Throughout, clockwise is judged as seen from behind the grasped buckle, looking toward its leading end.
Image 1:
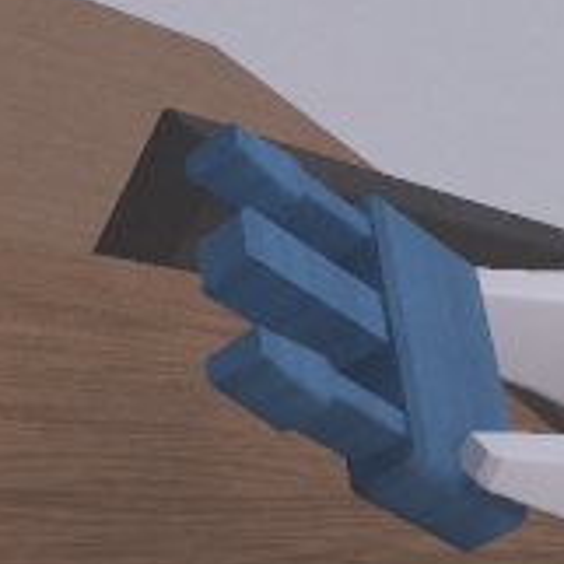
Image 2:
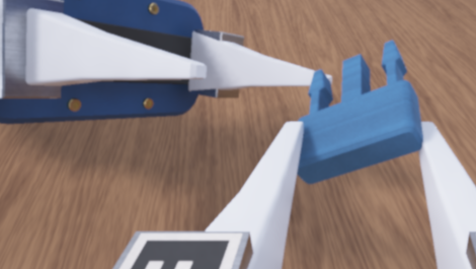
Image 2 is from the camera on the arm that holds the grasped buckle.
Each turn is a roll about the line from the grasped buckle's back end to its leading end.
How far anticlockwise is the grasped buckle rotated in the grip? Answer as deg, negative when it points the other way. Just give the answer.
26
